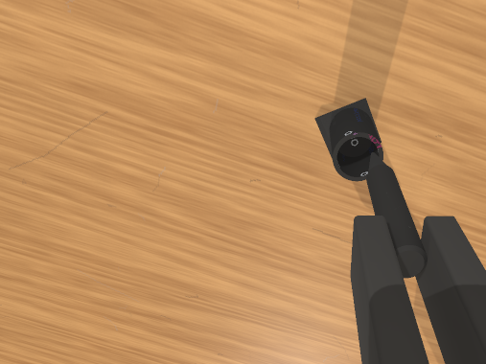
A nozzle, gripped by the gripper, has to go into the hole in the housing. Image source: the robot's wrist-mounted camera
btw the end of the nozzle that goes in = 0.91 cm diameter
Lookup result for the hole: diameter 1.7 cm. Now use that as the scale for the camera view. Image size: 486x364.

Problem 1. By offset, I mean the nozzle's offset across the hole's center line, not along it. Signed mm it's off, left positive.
-6.1 mm
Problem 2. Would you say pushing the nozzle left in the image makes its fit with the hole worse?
No
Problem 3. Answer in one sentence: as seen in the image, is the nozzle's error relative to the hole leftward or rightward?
Its error is rightward.
